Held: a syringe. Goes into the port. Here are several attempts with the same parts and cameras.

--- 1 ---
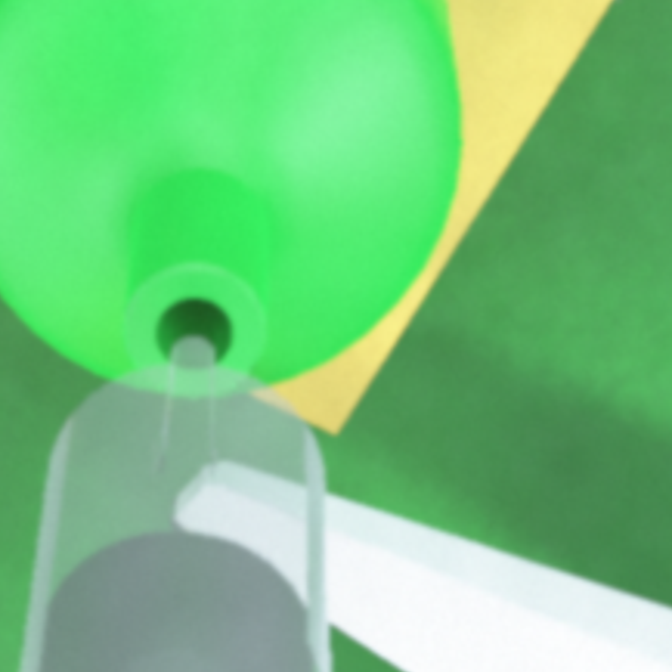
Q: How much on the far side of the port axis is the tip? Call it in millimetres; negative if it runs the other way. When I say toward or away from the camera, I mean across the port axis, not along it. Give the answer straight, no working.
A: 0.0

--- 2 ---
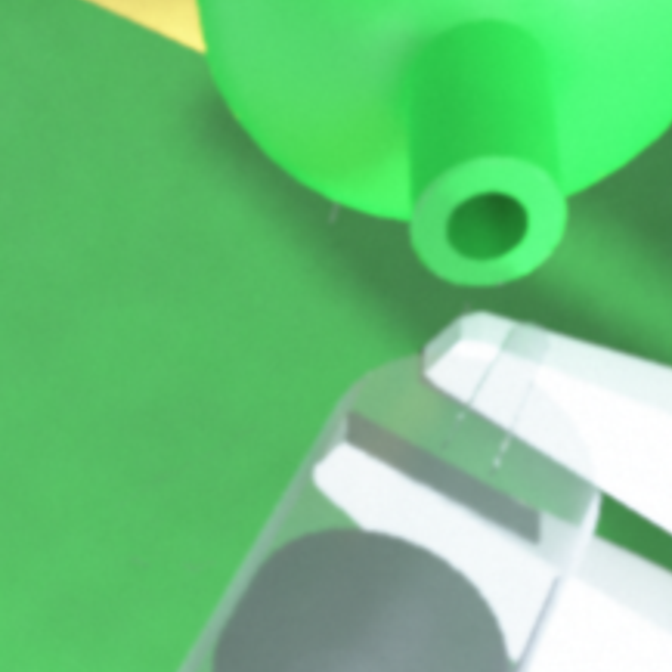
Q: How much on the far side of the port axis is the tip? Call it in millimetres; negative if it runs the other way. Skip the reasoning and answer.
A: 4.6

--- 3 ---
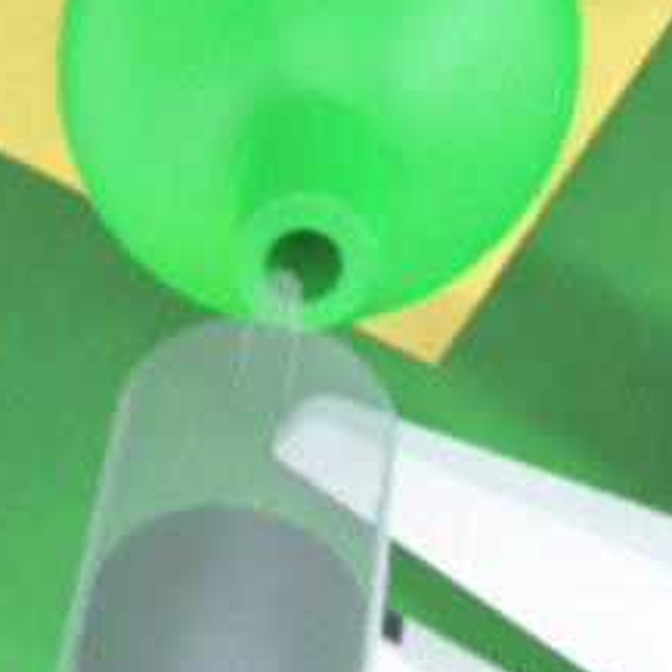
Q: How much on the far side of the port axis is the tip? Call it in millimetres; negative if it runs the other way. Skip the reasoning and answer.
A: -1.2

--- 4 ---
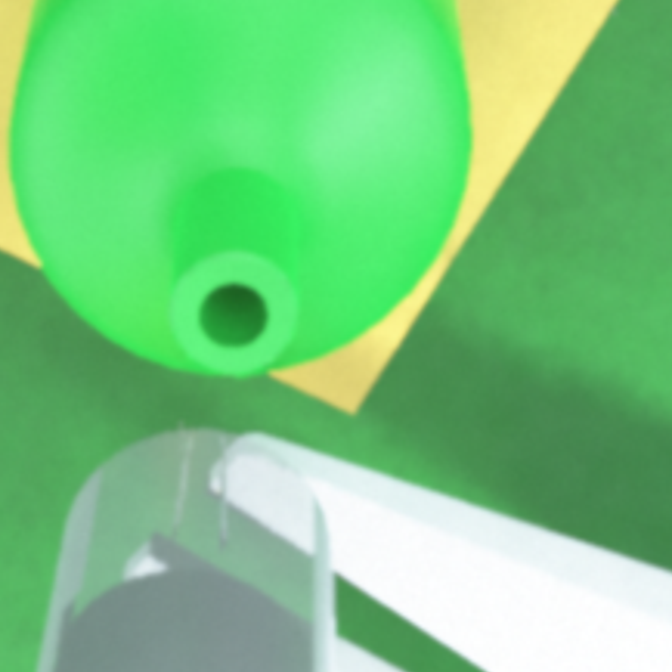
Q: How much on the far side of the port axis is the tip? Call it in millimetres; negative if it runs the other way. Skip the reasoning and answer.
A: -0.8

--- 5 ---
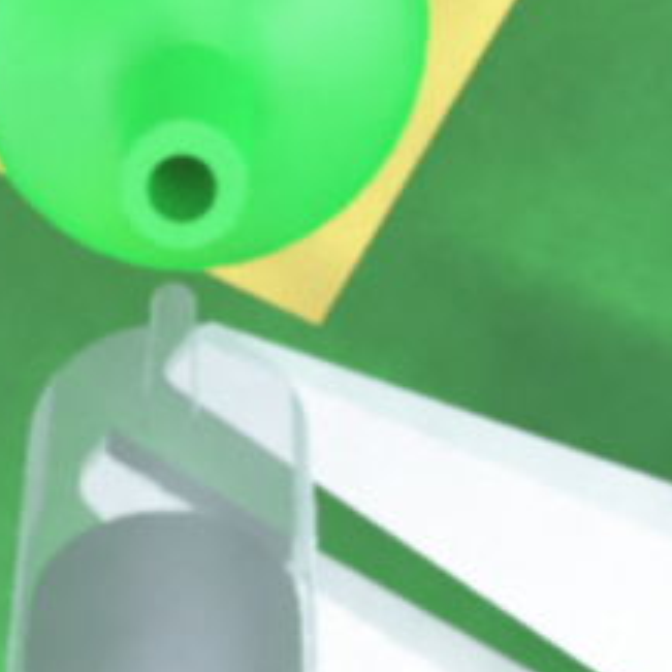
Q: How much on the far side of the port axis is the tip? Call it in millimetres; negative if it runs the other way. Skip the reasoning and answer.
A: -4.2

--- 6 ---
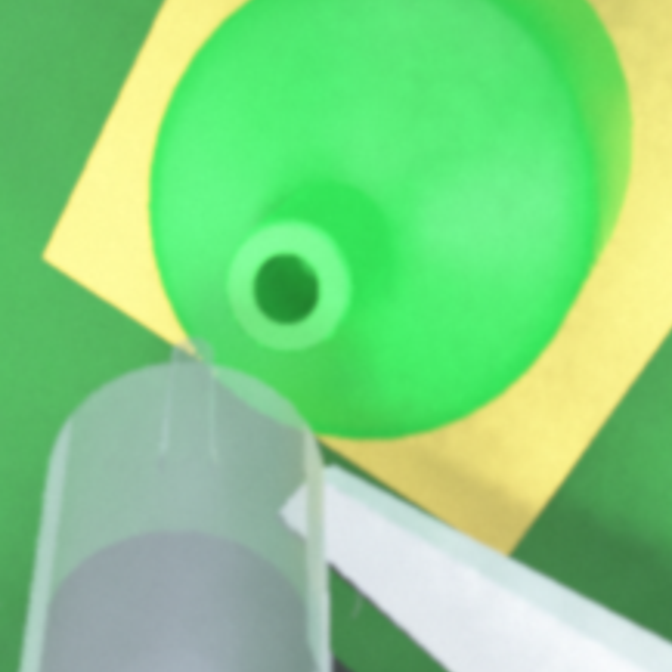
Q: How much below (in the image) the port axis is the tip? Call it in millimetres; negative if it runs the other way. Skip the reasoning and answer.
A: -1.1

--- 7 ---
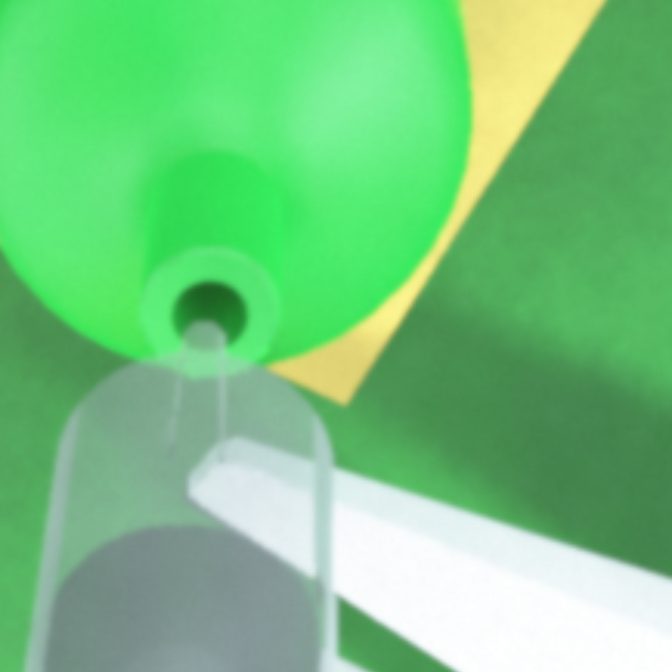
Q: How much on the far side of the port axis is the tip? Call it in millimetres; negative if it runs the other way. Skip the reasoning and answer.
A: -2.2
